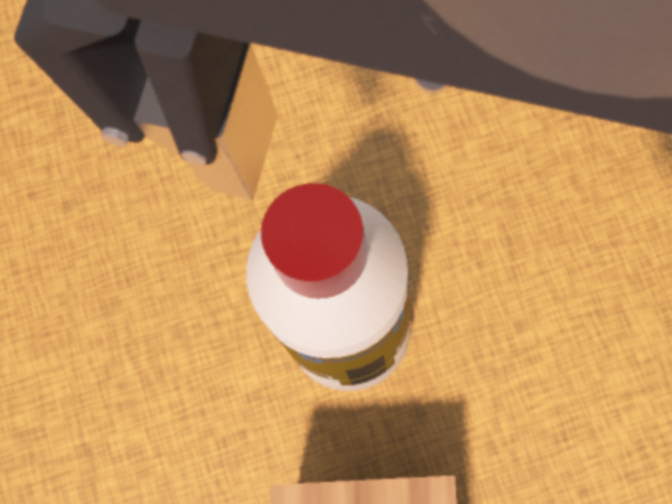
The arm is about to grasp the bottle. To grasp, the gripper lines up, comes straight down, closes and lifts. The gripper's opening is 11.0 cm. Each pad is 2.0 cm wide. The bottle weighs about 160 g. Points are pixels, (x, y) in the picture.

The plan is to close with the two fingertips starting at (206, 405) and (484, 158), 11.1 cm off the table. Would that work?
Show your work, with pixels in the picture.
Way in: clear.
The fingers overlap it by 2.3 cm from their tips.
Width at the pads: 2.8 cm
Once gripped, the pads press on it about 20° from head-on.
Weight: about 160 g
Center of mass: (337, 298), 0.8 cm horizontally from the middle of where it's gripped
The pads can hold that.
Answer: Yes
